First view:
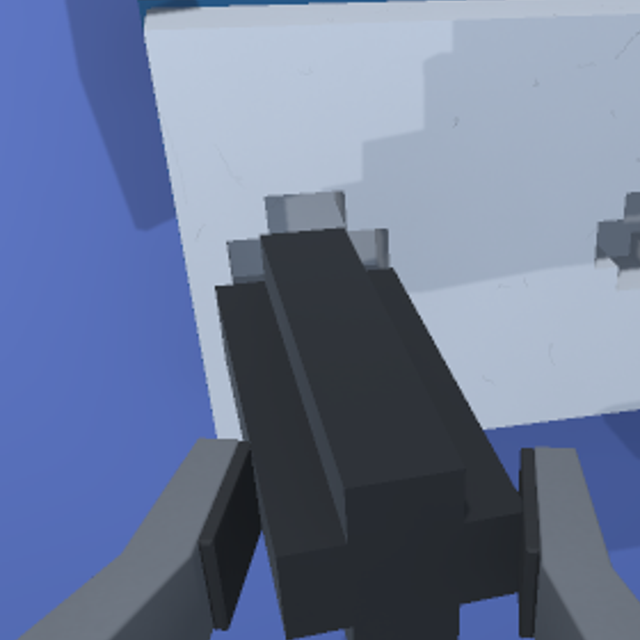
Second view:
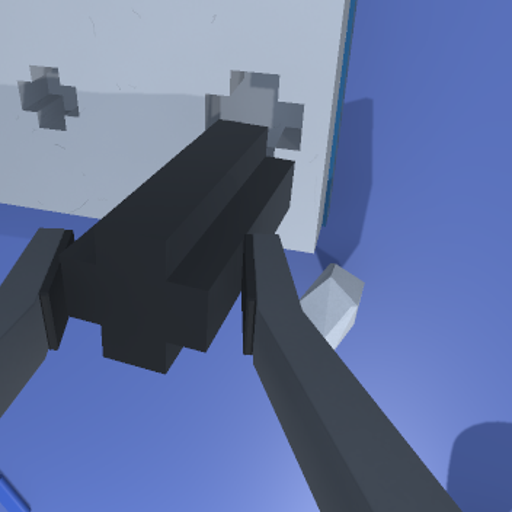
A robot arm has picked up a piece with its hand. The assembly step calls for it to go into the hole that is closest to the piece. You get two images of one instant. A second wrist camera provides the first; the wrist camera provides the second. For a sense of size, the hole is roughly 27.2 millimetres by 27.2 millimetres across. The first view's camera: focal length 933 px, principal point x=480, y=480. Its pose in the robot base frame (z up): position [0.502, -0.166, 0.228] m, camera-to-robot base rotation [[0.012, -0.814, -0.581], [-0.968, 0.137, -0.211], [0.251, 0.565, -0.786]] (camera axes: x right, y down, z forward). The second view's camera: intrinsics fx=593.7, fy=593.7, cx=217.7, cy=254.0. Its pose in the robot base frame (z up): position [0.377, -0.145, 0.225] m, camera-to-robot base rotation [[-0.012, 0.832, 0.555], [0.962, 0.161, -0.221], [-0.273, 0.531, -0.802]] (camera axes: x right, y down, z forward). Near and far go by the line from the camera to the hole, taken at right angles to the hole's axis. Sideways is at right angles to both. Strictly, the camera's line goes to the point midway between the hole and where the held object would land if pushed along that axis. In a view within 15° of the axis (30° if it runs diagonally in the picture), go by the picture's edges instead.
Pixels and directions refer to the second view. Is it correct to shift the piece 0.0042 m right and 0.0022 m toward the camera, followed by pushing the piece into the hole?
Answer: Not yet. That move goes the wrong way. Tilt the piece's tail end 5 deg right, pivoting on its tip. Move the piece 0.0042 m left and 0.0022 m toward the camera. Then push it straight in.
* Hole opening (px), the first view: x=312, y=271
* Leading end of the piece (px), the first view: x=309, y=313
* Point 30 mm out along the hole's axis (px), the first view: x=334, y=349
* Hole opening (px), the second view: x=252, y=122
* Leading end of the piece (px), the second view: x=239, y=175
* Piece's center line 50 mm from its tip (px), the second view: x=152, y=279
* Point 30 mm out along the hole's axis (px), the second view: x=223, y=168
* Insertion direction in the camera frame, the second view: [0.27, -0.53, 0.80]
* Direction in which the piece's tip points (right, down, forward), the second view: [0.33, -0.47, 0.82]
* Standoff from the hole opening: 0.0249 m
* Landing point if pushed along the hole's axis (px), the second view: x=261, y=136
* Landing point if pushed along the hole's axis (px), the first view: x=293, y=251
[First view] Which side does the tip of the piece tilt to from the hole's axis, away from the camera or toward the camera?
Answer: Toward
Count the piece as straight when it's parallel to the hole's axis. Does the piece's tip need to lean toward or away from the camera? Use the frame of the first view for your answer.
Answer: It needs to lean away from the camera.
